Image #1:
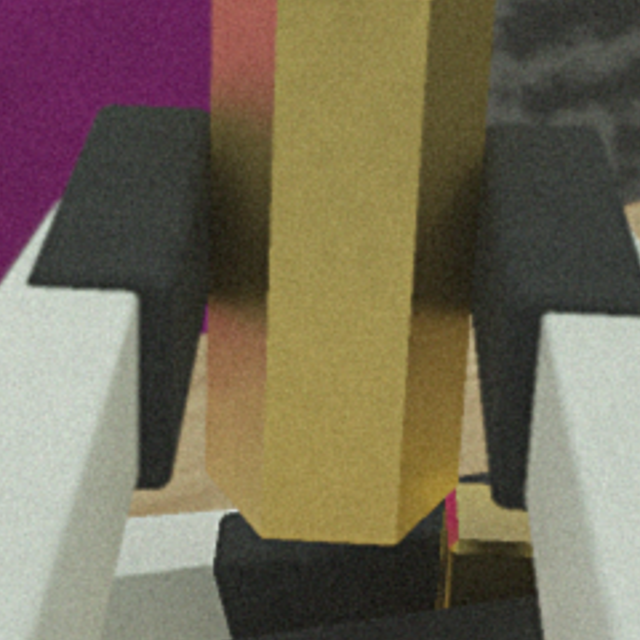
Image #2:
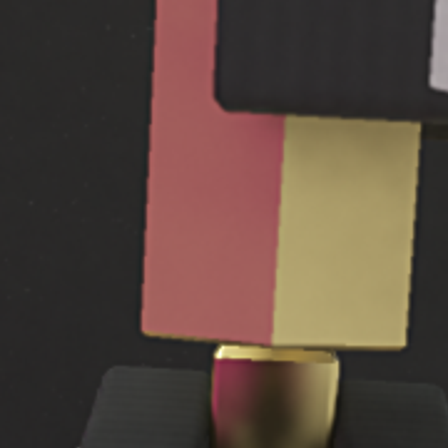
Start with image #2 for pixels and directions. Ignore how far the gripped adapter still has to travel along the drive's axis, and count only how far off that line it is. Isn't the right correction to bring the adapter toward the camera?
No
